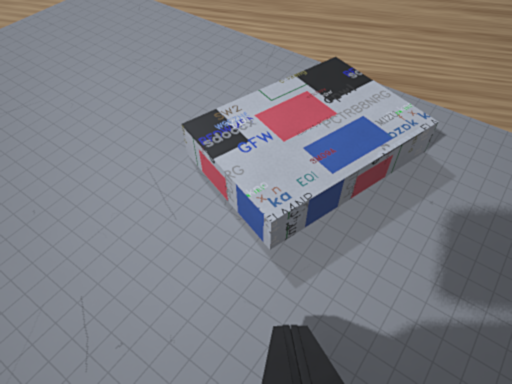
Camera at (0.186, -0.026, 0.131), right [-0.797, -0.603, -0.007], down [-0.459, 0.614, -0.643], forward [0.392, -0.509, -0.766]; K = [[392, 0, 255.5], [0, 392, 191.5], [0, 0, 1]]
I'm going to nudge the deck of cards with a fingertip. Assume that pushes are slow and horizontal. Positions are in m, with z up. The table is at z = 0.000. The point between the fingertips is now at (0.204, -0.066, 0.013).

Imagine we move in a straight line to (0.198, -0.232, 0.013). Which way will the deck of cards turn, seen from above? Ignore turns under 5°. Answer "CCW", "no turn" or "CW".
no turn

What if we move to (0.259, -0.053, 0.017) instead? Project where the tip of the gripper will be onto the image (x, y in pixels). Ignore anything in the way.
(131, 262)

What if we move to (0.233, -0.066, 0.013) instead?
(217, 281)
